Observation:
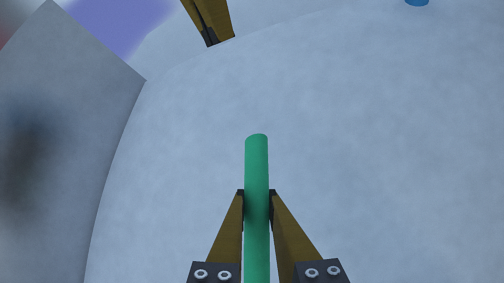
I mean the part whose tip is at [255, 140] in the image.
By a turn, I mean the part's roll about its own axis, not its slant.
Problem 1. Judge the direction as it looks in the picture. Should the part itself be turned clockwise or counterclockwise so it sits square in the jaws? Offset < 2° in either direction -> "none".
Counterclockwise

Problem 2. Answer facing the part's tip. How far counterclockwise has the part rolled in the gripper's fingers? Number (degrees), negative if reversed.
13.1
